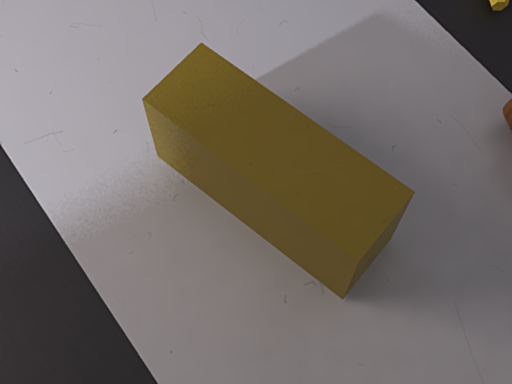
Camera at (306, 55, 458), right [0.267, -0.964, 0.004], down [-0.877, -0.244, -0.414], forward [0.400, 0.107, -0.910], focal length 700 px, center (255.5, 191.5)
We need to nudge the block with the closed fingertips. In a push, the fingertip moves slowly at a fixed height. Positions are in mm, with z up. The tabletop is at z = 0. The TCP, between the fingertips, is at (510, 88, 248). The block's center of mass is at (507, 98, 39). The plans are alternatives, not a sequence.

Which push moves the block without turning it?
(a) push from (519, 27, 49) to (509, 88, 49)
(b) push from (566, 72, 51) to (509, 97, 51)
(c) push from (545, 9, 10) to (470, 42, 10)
(b)

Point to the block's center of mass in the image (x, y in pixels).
(272, 172)

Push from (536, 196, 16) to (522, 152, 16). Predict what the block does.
It slides along with almost no turn.

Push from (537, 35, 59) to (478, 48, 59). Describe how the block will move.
It slides, and turns clockwise by about 25° (seen from above).
